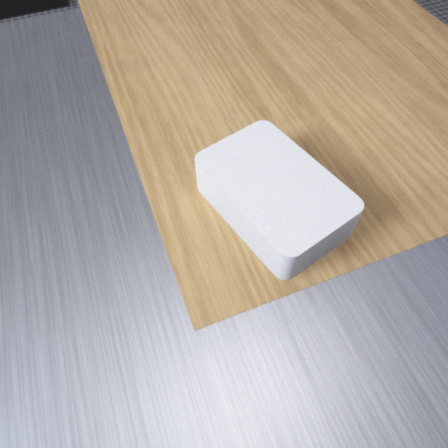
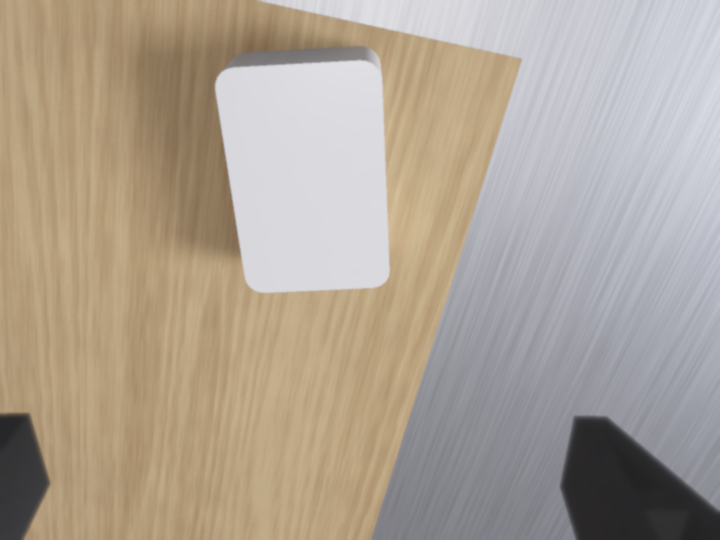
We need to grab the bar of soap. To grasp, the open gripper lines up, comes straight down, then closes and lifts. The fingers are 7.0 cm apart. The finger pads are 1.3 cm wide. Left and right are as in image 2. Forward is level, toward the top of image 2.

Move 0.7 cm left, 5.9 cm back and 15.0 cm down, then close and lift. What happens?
A finger catches its edge, and pushes it aside.

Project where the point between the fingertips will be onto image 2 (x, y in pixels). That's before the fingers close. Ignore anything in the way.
(322, 280)

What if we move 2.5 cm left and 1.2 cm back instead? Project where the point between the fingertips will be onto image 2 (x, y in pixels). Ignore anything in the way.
(130, 512)

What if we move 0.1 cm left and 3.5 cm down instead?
(315, 309)

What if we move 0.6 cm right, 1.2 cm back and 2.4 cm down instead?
(354, 404)

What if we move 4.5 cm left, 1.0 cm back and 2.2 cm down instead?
(51, 402)

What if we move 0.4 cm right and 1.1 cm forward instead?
(329, 386)

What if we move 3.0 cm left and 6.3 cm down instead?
(188, 242)
